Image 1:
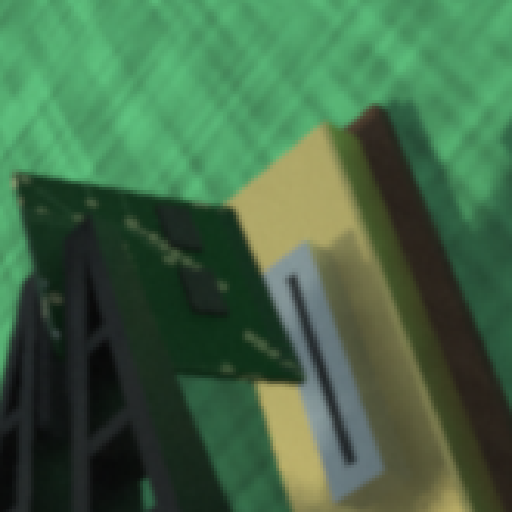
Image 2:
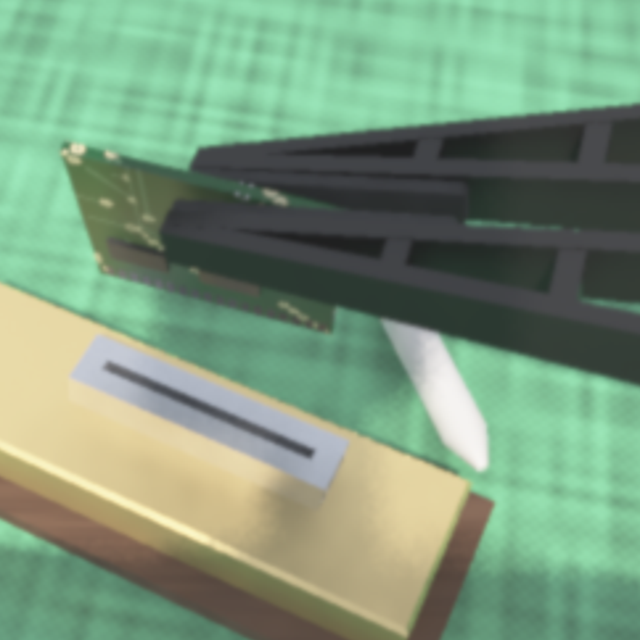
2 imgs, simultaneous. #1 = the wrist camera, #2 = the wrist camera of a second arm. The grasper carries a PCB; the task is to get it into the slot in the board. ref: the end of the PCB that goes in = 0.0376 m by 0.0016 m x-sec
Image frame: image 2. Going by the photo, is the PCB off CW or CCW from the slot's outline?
It's off 7.5° CCW.
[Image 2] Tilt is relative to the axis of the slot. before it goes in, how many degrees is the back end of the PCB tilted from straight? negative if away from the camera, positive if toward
+17.4°
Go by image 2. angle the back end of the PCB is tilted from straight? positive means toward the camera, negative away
+17.4°
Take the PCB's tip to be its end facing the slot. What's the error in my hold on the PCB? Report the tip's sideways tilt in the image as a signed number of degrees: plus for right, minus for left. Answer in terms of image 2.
5.6°
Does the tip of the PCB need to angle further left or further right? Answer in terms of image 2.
Further left
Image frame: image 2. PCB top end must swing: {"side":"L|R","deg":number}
{"side":"R","deg":5.6}
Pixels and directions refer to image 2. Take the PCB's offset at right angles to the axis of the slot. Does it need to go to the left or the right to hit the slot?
right
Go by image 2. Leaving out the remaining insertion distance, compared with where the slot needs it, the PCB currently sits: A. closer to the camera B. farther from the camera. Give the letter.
B
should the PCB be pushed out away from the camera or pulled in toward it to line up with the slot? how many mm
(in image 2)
pulled in toward the camera, 7.9 mm
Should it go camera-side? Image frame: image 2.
Yes.
